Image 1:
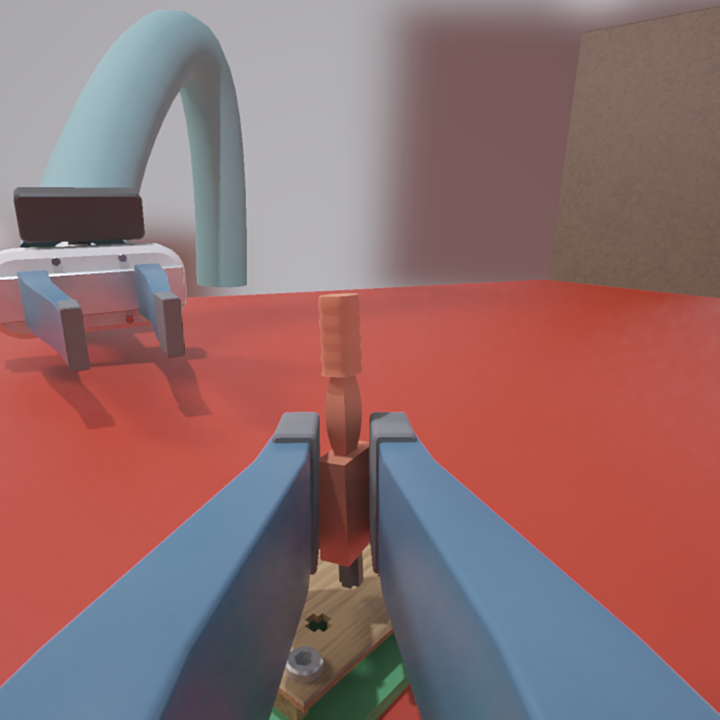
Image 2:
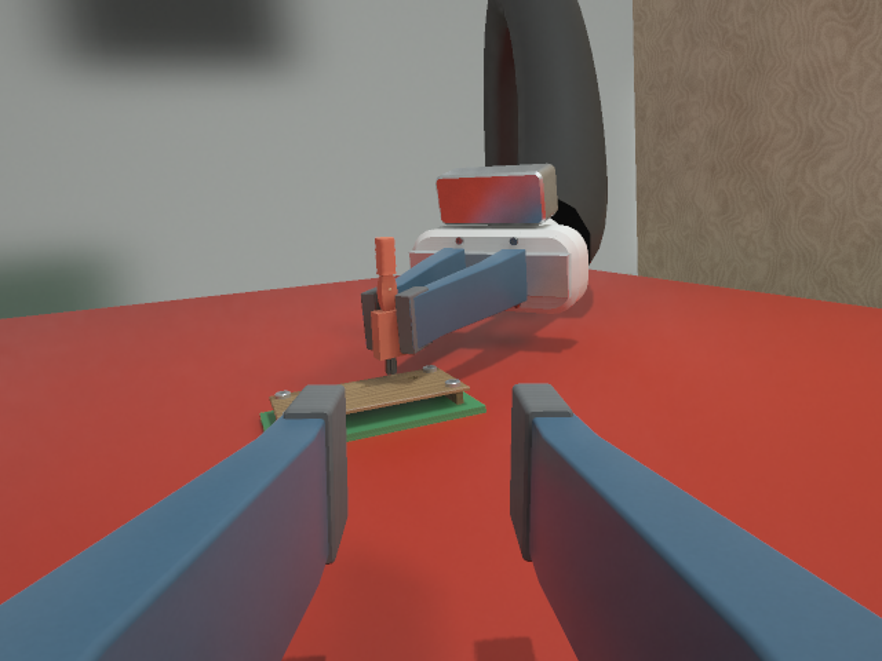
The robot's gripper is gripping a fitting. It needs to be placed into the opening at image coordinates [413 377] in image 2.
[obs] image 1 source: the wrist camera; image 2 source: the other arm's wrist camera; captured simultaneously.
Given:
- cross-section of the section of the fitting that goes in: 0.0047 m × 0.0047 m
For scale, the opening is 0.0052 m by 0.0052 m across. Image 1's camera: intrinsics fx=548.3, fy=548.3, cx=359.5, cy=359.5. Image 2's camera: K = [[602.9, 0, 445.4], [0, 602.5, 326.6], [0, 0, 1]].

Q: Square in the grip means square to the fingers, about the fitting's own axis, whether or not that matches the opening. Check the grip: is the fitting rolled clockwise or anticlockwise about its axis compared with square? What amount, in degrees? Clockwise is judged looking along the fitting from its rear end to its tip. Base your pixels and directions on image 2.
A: clockwise, 27 deg
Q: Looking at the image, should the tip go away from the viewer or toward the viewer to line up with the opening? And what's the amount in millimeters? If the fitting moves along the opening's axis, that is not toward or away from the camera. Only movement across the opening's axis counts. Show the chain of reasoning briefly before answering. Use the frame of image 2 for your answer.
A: Image 2: tip at (391, 372), opening at (413, 377)
Image 1: tip at (351, 582), opening at (318, 622)
Let g be the gap along the axis, d the offset away from image 2's camera, and s the offset to the right in image 2
s ≈ -9.6 mm
In image 2 it looks 3.1 mm out along the axis: 0.96 g + 0.27 d = 3.1
In image 1 it looks 7.8 mm out along the axis: 0.78 g - 0.53 d - 0.34 s = 7.8
Solving: g = 4.0 mm, d = -2.7 mm
=> away, 2.7 mm
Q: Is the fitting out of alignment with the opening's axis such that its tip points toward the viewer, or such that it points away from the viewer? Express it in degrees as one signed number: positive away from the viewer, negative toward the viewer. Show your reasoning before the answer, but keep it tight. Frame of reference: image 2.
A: If it were straight, the fitting would be seen about 75° from end-on
It's seen about 70° from end-on
Its rear end leans 75 - 70 = 5° toward the viewer, so its tip points away from the viewer
=> +5
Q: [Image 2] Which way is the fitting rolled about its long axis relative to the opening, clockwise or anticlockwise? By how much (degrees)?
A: anticlockwise, 13 deg
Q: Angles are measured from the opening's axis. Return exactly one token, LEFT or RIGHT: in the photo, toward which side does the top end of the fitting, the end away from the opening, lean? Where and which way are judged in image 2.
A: RIGHT
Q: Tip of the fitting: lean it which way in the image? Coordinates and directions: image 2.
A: Right
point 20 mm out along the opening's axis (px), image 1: (322, 532)
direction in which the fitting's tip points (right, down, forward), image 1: [0.04, 0.98, 0.18]
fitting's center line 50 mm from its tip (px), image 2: (385, 262)
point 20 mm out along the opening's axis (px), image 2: (409, 334)
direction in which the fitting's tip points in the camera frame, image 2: [0.02, 0.96, 0.28]
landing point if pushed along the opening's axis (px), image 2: (392, 381)
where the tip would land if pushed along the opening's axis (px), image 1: (350, 598)
